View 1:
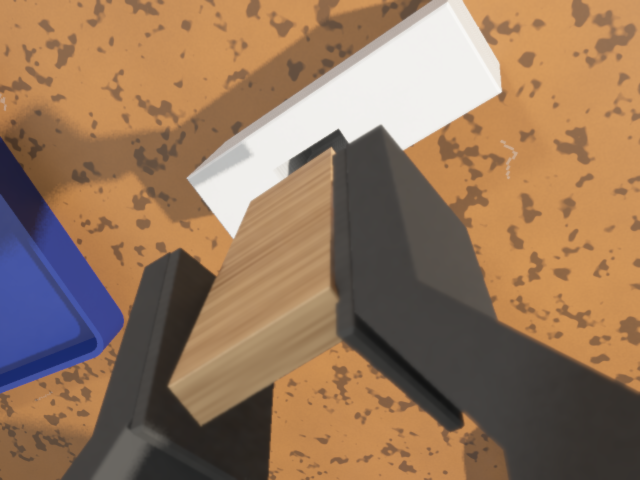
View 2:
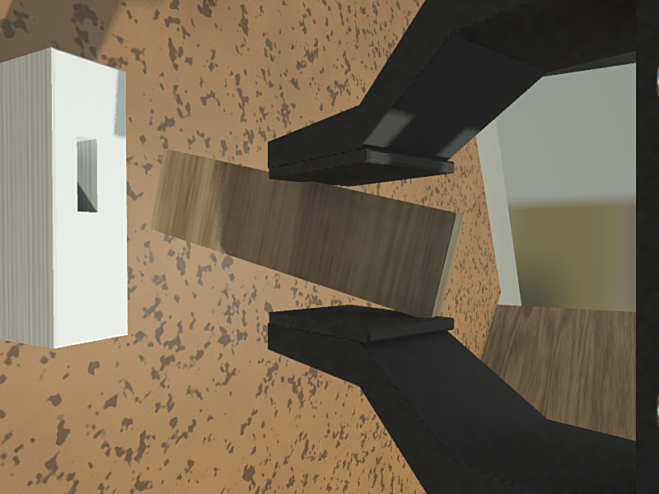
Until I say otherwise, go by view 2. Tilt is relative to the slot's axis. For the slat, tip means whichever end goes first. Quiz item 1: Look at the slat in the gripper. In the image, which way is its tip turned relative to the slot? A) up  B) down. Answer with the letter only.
A
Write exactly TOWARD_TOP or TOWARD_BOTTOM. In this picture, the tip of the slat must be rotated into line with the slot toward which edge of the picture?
TOWARD_BOTTOM
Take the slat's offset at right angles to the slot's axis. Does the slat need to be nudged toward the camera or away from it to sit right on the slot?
Toward it
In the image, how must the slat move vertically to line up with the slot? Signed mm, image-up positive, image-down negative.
+6 mm
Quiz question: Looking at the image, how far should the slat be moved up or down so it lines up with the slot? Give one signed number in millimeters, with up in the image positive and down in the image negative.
+6 mm
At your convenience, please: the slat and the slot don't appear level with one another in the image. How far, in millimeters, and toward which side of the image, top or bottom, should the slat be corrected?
Toward the top, 6 mm
